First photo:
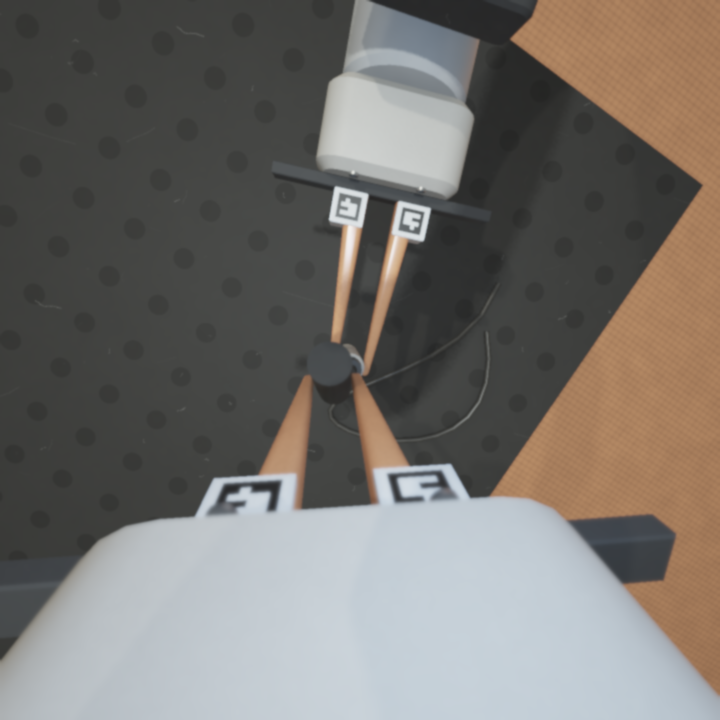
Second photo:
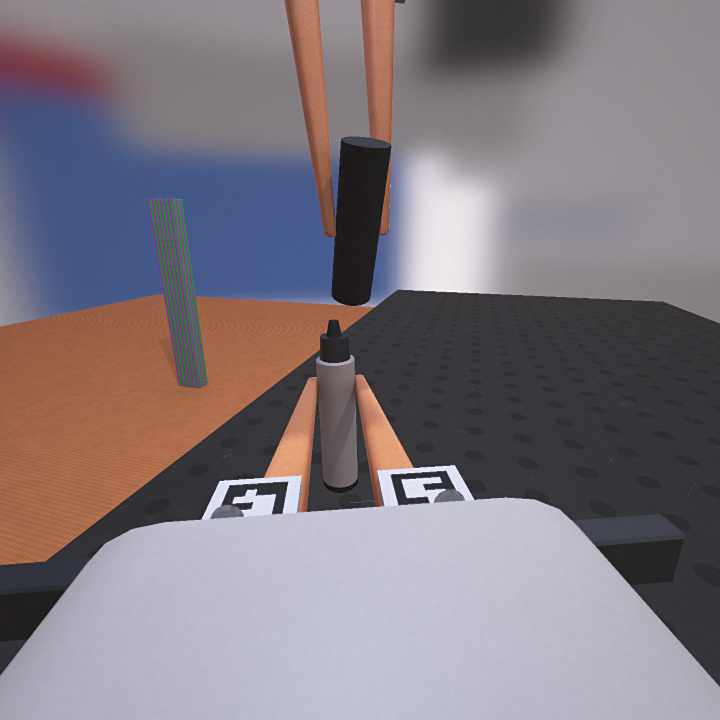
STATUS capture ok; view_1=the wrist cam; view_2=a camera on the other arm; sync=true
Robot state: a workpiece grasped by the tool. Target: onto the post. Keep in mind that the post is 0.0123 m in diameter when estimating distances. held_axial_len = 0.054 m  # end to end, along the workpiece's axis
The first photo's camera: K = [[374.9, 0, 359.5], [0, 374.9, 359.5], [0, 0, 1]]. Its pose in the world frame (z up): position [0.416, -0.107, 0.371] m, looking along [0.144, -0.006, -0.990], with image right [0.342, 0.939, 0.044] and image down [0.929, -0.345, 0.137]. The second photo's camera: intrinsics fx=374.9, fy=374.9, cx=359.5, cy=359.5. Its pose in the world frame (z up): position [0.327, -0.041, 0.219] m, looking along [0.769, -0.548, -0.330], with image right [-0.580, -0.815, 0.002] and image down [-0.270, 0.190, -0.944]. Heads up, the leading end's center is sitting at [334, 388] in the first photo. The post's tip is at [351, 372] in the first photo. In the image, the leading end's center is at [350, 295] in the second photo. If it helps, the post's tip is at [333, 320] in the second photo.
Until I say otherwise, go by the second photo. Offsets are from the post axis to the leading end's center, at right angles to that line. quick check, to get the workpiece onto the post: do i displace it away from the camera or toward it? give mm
toward the camera, 8.3 mm

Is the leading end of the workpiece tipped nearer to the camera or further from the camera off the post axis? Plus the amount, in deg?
21 degrees further

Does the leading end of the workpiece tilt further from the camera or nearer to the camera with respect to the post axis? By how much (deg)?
21 degrees further

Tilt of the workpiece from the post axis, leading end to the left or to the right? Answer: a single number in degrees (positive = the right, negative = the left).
-6

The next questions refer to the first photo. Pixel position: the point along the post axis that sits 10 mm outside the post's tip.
[352, 375]

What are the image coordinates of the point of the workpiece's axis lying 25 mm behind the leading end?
[332, 378]

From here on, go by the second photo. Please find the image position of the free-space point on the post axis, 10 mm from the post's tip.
[332, 294]

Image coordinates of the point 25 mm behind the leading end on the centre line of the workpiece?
[357, 234]

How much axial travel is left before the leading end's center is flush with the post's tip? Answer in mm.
7.8 mm

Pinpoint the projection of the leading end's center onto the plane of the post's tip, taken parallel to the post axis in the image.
[351, 315]

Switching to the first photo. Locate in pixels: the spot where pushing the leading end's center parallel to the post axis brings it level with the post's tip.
[334, 385]
